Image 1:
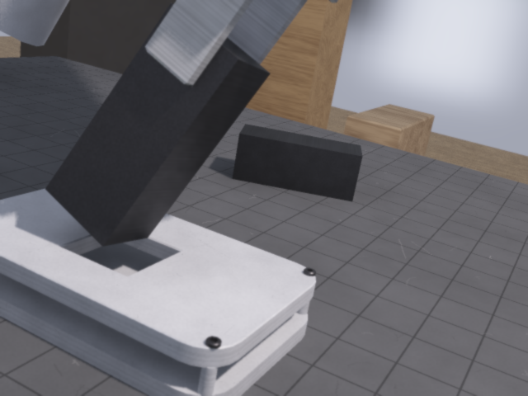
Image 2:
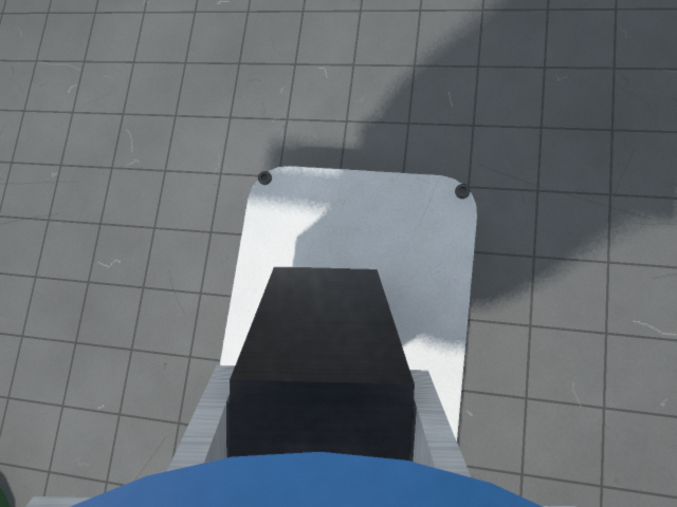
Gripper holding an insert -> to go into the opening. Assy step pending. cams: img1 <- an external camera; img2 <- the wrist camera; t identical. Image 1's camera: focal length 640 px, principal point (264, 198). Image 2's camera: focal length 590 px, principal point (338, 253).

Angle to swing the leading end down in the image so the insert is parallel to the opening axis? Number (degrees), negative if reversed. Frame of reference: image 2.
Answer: +25.2

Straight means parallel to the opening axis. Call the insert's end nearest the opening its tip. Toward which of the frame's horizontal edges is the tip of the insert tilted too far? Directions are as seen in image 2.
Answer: Toward the top edge

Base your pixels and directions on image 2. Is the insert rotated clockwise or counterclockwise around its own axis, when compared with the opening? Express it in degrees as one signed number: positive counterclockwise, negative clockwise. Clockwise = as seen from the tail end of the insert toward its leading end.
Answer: +3.7

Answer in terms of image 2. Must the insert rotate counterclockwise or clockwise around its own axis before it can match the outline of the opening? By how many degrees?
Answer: 3.7 deg clockwise

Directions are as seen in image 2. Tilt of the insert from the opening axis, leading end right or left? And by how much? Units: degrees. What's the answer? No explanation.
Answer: 10.4 deg left

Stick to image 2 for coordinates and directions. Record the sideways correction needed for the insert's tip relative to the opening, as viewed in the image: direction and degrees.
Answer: Right, 10.4°

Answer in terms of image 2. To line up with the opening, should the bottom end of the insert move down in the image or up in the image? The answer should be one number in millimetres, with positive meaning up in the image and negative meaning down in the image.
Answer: -12.7

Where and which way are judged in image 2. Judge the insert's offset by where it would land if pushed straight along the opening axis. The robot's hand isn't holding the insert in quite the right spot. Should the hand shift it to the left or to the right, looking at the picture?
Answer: It should shift it to the left.

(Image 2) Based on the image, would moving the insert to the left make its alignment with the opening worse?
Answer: No
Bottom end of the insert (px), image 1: (98, 214)
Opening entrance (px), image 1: (122, 248)
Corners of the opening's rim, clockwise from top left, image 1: (60, 246), (118, 225), (181, 250), (127, 275)
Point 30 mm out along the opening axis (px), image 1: (130, 175)
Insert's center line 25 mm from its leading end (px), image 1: (133, 165)
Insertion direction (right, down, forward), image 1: [-0.16, 0.93, 0.32]
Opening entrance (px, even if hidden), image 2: (327, 359)
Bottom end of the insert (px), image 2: (324, 317)
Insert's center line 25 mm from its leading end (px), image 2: (323, 345)
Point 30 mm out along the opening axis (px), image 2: (306, 354)
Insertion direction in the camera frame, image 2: [0.18, 0.22, 0.96]
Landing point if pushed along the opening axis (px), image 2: (330, 320)
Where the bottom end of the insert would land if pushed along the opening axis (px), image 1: (96, 238)
